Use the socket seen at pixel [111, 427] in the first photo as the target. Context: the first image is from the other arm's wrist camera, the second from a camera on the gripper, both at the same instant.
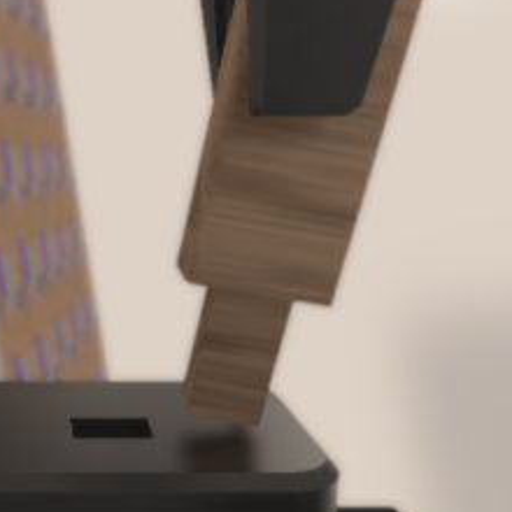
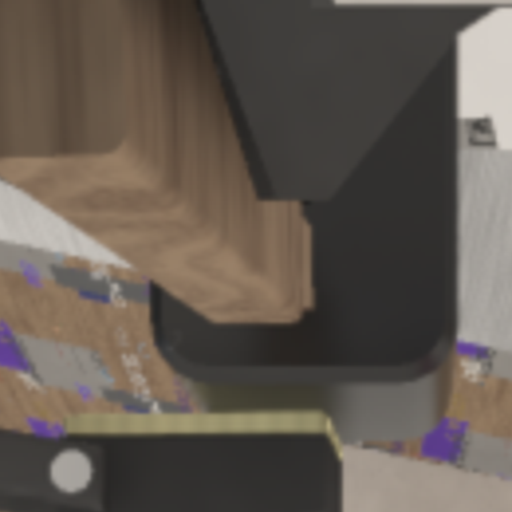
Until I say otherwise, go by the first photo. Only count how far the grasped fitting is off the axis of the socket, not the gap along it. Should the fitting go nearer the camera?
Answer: Yes
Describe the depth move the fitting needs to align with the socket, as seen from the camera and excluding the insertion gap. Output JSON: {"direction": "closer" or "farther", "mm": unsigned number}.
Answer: {"direction": "closer", "mm": 3}
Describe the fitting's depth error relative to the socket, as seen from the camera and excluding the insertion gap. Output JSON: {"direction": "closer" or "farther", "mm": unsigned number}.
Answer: {"direction": "farther", "mm": 3}
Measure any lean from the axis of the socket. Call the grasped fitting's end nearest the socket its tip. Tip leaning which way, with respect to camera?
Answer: Away from the camera.
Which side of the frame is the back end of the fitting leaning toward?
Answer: Right
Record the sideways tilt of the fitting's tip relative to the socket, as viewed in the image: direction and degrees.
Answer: Left, 10°
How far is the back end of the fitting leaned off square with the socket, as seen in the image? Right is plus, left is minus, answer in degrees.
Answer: 10°
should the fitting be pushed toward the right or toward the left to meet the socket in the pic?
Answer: toward the left
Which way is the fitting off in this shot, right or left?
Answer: It's off to the right.
